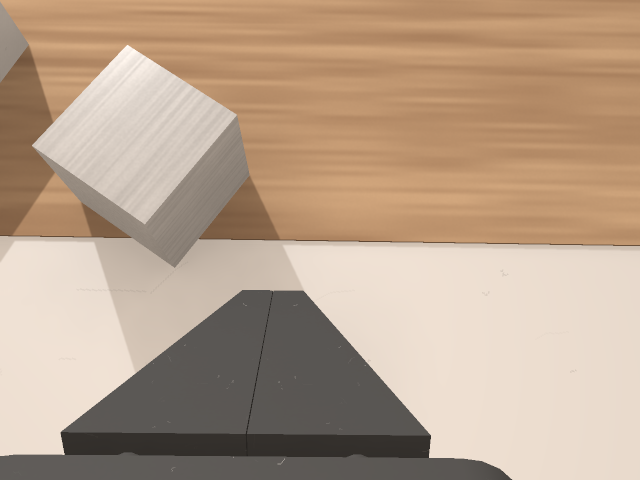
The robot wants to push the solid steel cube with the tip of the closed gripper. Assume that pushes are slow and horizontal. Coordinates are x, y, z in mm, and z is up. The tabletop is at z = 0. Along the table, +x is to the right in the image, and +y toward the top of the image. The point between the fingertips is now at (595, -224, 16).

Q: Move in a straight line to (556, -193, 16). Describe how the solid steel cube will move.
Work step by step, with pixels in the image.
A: The push goes from (273, 313) to (135, 202).
In the image, it goes mostly left.
The center of mass is at (152, 161). Projected to the push's height, it's at (154, 165).
The push's line passes below the center of mass.
Pushing left, below the center of mass, turns it clockwise.
Answer: It slides, and turns clockwise by about 35° (seen from above).

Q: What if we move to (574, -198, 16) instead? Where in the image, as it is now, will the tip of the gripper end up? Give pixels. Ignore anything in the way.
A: (199, 218)

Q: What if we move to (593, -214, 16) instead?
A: (269, 277)

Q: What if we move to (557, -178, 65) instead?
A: (85, 46)
